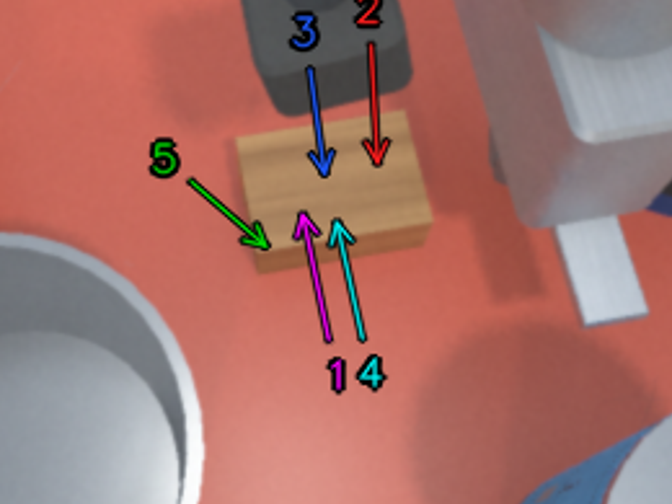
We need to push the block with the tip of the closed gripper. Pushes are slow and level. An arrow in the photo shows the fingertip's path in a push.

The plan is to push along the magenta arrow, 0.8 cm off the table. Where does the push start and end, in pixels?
From [328, 340] to [302, 215]

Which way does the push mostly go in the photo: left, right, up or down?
up

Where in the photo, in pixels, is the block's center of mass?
[330, 192]

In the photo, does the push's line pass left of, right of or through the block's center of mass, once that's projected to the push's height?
Left of it

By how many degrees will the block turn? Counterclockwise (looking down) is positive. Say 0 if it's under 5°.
-27
